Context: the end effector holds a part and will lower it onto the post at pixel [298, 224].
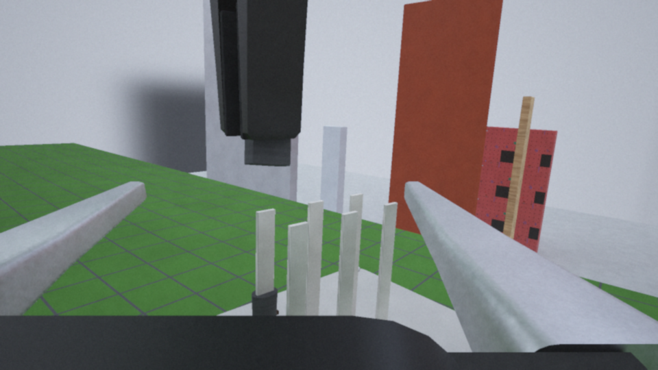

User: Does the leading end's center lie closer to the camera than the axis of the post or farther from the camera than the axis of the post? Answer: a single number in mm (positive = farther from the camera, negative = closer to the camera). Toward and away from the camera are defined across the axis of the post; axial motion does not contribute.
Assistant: -3
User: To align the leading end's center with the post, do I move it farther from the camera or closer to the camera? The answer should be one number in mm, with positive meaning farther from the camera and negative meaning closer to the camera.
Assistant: 3
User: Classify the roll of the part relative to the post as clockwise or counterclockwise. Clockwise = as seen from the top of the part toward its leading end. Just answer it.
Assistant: Clockwise
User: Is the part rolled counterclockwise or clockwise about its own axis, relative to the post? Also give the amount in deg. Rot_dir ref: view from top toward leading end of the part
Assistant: 7.7° clockwise
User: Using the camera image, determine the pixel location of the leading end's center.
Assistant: (267, 165)
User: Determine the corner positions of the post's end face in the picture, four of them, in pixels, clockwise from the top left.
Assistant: (287, 225), (305, 221), (308, 222), (290, 226)
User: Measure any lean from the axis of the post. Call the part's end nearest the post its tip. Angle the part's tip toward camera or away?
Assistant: away
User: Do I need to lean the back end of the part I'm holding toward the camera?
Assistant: Yes.
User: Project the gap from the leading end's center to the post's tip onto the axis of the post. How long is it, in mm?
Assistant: 19 mm
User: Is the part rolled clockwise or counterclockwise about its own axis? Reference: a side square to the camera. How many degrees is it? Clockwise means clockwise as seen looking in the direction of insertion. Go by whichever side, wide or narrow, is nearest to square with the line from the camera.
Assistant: 25.7° counterclockwise
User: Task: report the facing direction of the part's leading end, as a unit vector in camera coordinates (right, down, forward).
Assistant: [-0.03, 1.00, 0.00]
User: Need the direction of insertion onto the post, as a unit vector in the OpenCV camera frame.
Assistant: [-0.04, 0.98, 0.20]
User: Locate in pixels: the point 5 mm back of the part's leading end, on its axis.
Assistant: (267, 148)
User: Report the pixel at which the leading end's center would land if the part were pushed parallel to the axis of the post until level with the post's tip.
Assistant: (266, 227)
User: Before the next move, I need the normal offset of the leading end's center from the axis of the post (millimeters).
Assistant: 10
